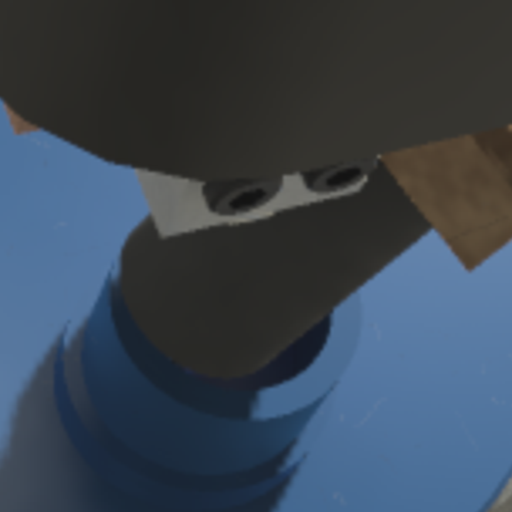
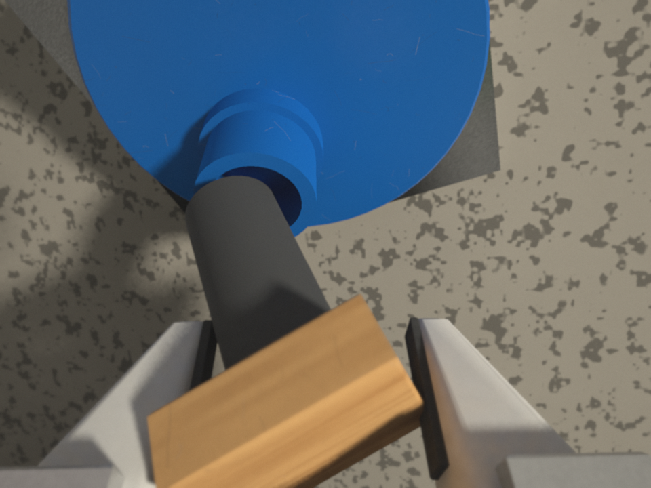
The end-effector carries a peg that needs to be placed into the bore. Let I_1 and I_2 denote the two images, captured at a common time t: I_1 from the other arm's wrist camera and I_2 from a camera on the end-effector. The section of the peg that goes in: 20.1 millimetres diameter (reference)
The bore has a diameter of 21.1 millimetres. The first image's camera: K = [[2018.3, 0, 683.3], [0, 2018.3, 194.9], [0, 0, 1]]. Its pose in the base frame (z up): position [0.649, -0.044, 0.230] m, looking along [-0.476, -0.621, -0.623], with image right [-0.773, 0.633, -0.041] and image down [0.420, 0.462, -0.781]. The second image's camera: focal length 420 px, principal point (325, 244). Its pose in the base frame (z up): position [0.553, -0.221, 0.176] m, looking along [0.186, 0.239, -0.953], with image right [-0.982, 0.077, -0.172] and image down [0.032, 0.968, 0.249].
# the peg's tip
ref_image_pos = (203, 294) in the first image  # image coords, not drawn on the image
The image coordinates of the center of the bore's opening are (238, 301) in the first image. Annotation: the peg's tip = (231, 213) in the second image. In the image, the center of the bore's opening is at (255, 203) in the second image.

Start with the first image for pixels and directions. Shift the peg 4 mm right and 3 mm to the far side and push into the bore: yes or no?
No. Tilt the peg's rear end 14° left and 15° to the near side, pivoting on its tip. Then make that move, and guide it straight in.
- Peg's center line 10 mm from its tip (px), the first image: (255, 248)
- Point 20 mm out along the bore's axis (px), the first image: (285, 220)
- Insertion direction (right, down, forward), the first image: [-0.41, 0.45, 0.79]
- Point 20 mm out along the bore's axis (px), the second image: (247, 271)
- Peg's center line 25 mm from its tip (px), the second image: (264, 299)
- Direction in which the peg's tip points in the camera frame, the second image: [-0.38, -0.68, 0.63]
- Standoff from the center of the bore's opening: 4 mm
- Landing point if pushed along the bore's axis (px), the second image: (234, 202)
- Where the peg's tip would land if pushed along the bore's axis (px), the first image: (195, 308)

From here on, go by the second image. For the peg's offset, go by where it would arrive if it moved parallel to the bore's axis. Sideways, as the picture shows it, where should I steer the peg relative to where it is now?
Further right

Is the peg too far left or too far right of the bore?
left
